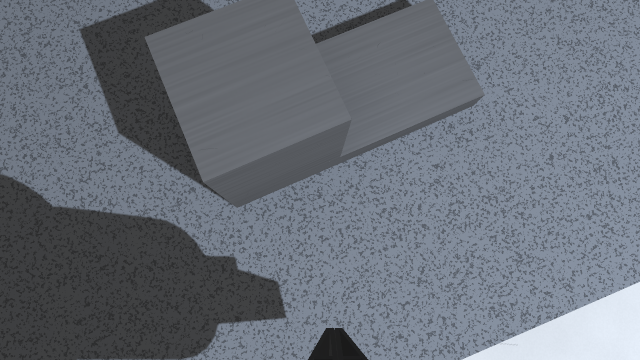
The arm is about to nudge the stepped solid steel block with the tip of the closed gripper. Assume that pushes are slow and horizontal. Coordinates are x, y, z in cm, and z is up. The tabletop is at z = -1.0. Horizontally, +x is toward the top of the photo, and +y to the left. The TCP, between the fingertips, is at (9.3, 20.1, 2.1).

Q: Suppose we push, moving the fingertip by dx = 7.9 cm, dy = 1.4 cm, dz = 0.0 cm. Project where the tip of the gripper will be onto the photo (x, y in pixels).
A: (299, 142)

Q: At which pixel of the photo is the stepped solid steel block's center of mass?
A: (292, 103)

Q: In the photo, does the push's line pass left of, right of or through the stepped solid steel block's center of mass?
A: Through it

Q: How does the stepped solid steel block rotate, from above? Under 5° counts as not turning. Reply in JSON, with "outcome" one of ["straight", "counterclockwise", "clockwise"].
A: {"outcome": "straight"}
